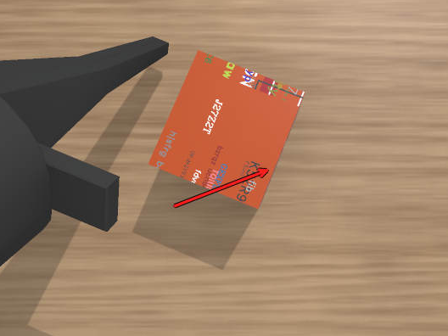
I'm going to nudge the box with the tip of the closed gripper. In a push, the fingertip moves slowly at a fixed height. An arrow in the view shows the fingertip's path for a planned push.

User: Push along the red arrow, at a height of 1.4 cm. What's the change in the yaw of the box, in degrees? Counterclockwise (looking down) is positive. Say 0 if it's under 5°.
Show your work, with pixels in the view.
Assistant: The push goes from (175, 205) to (266, 170).
In the view, it goes mostly right.
The center of mass is at (232, 135).
The push's line passes below the center of mass.
Pushing right, below the center of mass, turns it counterclockwise.
Answer: 30
